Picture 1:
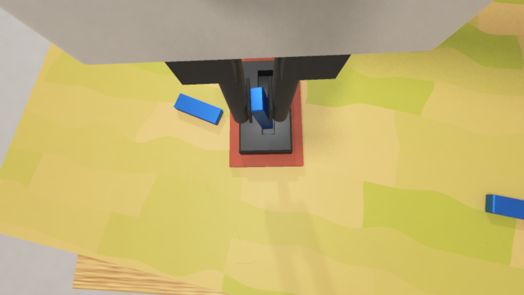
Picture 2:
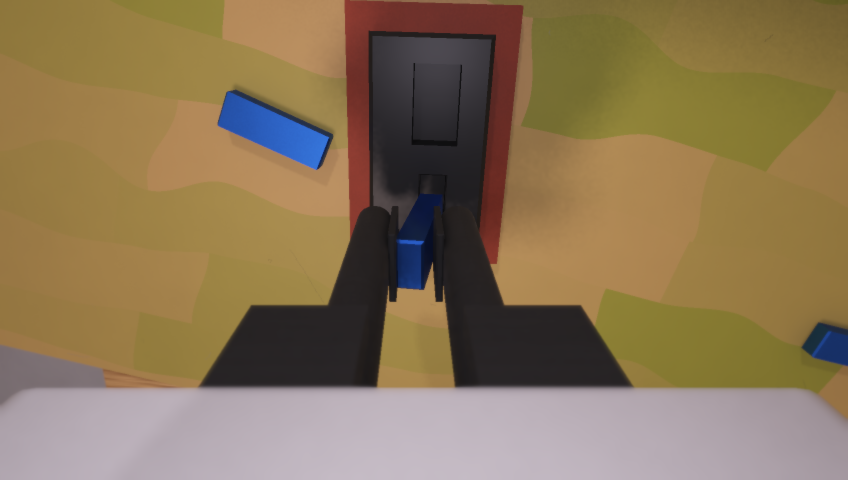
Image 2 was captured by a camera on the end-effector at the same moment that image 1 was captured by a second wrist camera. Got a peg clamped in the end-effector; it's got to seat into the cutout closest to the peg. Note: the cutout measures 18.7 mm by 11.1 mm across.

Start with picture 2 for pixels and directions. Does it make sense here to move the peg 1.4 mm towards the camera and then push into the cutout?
Not yet. Swing the peg's back end 7° right, pivoting on its leading end. Then make that move, and guide it straight in.
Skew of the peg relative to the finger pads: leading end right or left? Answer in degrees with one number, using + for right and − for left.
10
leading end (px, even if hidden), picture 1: (267, 119)
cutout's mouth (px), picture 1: (268, 124)
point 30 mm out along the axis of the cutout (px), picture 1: (267, 113)
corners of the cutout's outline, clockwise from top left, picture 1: (262, 114), (273, 114), (274, 133), (262, 134)
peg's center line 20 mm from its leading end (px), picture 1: (263, 112)
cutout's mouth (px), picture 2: (432, 196)
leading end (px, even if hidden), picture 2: (431, 213)
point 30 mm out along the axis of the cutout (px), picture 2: (431, 220)
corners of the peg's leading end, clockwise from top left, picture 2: (422, 195), (440, 195), (440, 231), (422, 230)
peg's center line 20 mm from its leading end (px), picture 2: (423, 231)
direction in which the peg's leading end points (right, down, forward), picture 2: [0.17, -0.37, 0.91]
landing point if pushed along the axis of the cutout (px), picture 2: (431, 199)
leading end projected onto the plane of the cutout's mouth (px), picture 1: (268, 125)
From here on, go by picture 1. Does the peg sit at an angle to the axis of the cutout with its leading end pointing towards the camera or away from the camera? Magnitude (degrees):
0°
